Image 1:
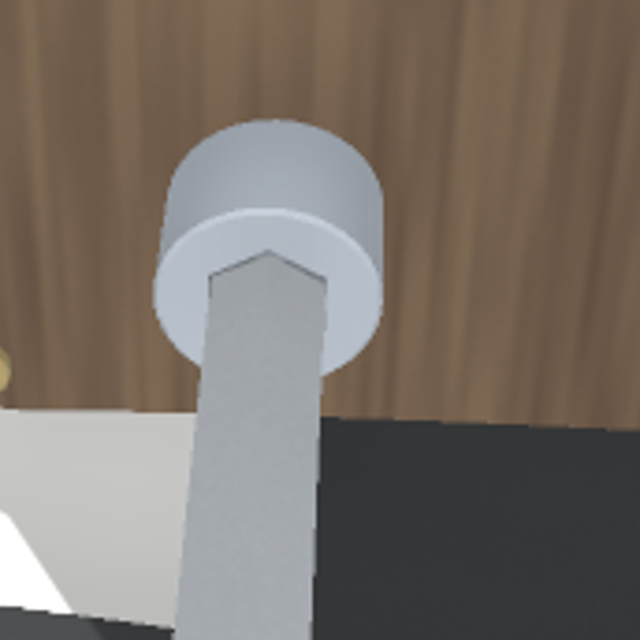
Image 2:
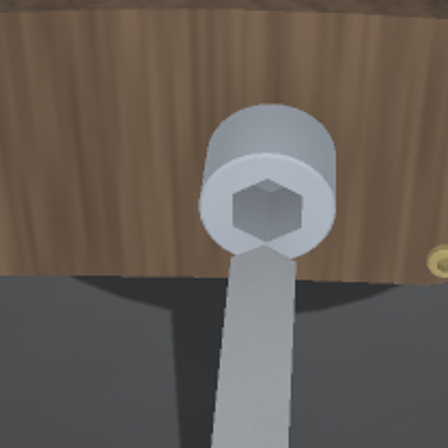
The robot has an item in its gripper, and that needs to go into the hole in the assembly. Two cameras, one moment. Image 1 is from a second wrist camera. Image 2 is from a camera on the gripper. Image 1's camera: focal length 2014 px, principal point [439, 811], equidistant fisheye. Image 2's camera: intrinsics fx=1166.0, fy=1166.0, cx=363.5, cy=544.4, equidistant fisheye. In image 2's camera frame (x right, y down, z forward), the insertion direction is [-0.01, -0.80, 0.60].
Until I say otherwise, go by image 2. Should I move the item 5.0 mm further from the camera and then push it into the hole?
No. That move goes the wrong way. Twist the item 3 degrees anticlockwise, as seen from its back end. Shift the item 5.0 mm nearer to the camera. Then slide it straight in.
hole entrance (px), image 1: [267, 303]
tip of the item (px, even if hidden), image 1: [267, 301]
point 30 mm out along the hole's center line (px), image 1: [246, 585]
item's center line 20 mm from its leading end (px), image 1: [252, 491]
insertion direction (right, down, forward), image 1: [-0.01, -0.80, 0.60]
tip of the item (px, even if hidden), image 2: [262, 270]
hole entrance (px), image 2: [267, 211]
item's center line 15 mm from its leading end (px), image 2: [256, 351]
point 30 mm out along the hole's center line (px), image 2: [254, 373]
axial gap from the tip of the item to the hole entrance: 6.1 mm
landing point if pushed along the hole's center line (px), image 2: [265, 241]
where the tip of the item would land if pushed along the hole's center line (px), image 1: [271, 251]
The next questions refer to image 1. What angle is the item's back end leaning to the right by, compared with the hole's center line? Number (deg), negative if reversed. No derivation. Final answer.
0
